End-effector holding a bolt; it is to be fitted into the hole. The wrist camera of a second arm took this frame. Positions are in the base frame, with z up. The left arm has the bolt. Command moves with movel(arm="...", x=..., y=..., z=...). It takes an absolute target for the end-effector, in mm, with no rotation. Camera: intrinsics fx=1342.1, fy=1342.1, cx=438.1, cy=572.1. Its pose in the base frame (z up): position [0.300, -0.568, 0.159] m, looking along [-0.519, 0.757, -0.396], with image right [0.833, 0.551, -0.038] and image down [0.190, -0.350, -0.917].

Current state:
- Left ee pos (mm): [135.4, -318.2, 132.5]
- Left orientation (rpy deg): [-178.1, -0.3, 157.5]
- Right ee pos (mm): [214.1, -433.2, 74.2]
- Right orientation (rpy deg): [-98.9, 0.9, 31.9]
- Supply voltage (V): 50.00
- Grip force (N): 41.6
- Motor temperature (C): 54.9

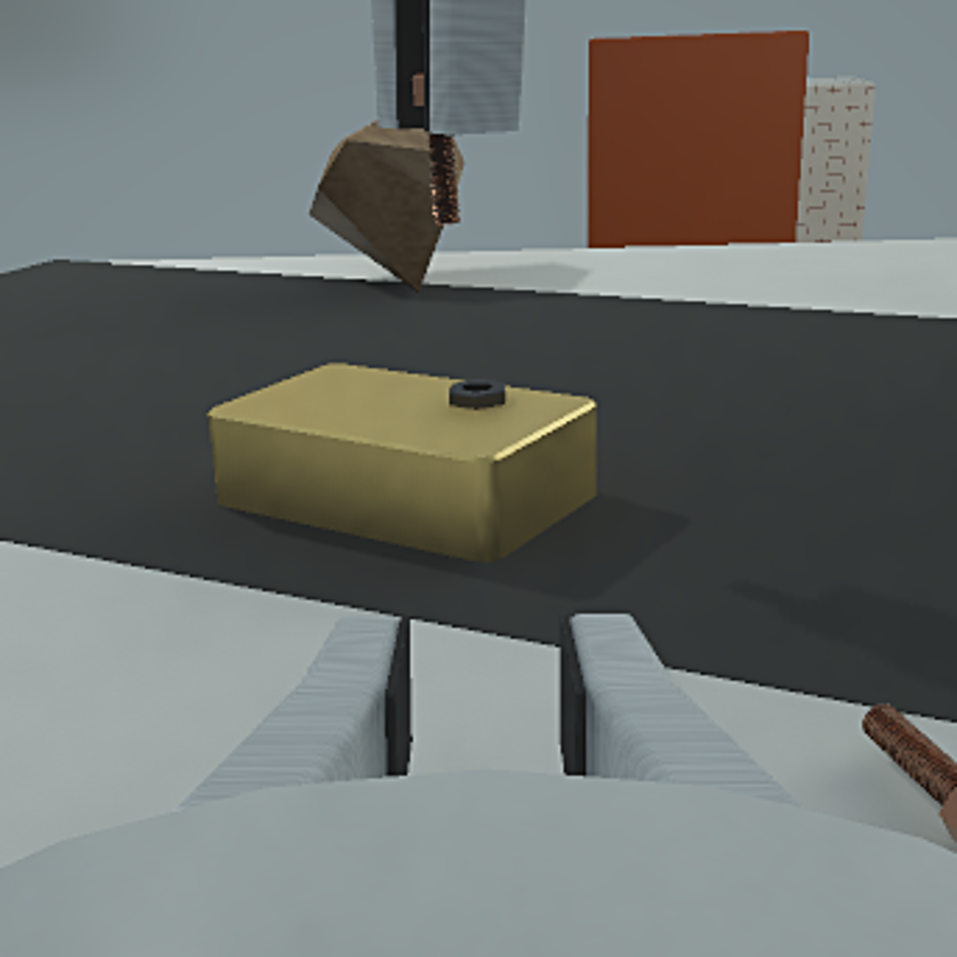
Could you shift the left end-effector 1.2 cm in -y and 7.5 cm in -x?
movel(arm="left", x=60.4, y=-330.2, z=132.5)
